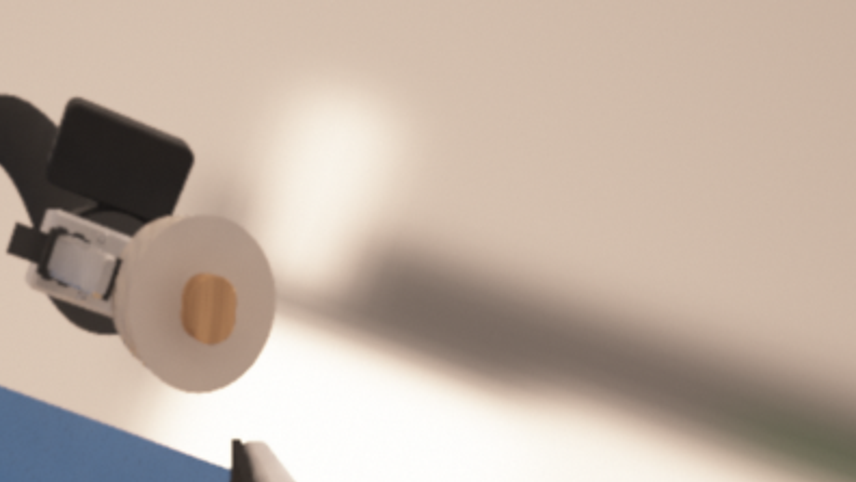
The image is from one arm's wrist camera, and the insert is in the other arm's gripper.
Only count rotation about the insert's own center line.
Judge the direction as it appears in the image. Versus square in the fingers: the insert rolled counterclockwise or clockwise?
counterclockwise

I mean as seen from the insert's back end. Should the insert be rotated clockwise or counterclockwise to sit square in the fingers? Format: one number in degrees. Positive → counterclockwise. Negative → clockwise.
18

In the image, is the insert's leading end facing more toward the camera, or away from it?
toward
